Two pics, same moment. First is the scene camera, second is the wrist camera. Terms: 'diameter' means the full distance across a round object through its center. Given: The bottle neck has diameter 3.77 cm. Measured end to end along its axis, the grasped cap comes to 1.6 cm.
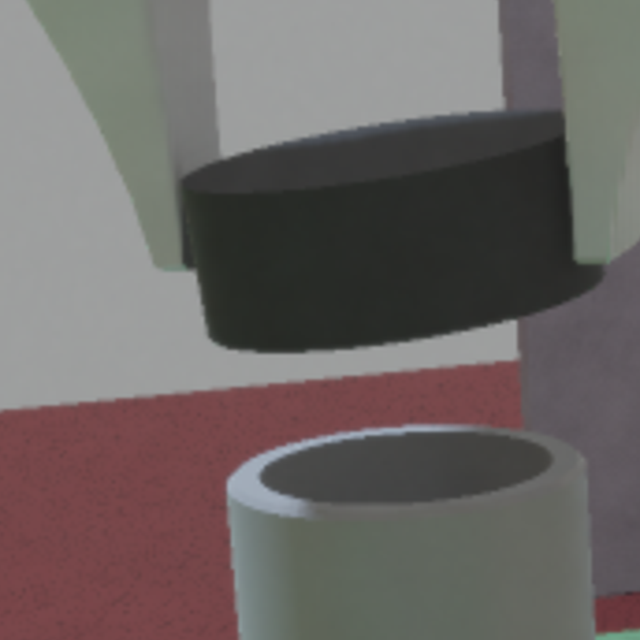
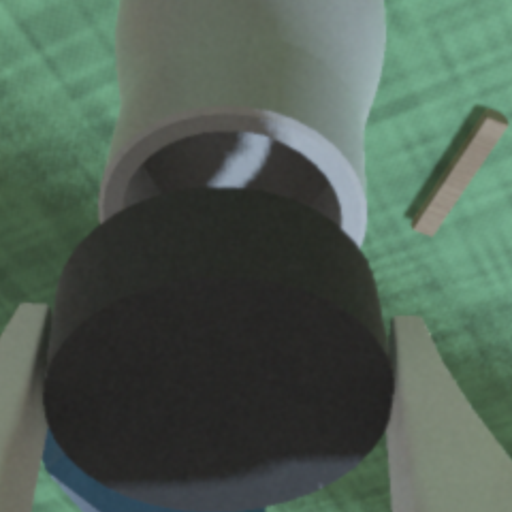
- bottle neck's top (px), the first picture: [406, 466]
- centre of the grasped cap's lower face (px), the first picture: [407, 305]
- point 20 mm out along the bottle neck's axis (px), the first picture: [392, 276]
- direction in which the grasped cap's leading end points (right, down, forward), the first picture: [0.15, 0.93, 0.33]
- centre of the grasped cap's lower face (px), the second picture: [216, 313]
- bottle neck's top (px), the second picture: [231, 222]
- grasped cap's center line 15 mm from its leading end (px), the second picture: [219, 400]
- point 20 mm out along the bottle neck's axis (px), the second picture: [221, 323]
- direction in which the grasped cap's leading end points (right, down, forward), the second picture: [-0.02, -0.67, 0.74]
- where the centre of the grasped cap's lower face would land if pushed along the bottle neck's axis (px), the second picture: [225, 230]
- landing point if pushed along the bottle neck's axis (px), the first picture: [417, 463]
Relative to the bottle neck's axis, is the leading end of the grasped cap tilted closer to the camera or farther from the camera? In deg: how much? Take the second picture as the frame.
farther, 1 degree
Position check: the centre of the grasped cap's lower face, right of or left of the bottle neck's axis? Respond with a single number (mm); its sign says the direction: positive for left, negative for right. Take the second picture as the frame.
+0.7
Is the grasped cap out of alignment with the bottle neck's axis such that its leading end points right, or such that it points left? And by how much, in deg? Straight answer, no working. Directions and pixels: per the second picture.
left, 5 degrees
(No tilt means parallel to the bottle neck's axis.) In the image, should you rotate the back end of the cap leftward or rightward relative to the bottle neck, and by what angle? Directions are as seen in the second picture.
Leftward, 5°
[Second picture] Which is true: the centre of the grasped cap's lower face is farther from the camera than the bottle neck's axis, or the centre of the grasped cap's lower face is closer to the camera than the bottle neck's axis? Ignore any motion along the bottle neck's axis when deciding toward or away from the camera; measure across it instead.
farther
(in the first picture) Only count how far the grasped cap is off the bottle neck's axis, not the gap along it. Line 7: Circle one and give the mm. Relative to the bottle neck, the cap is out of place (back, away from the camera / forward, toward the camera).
Back, away from the camera, 1.1 mm
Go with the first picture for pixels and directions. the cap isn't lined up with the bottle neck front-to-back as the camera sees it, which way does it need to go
forward, toward the camera
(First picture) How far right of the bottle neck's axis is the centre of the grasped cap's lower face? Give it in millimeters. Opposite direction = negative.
+1.3
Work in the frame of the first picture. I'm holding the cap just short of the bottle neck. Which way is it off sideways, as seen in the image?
Right.
